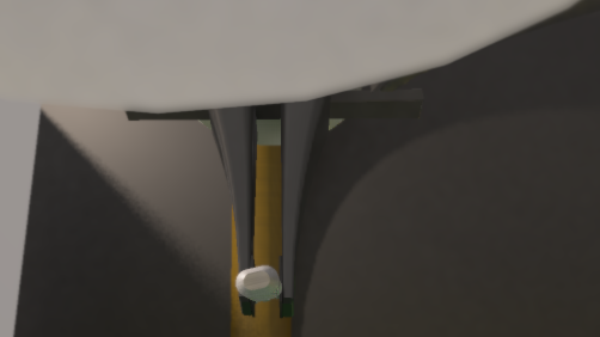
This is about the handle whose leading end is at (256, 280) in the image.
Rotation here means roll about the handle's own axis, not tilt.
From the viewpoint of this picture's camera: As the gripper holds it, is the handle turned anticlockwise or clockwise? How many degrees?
anticlockwise, 14°
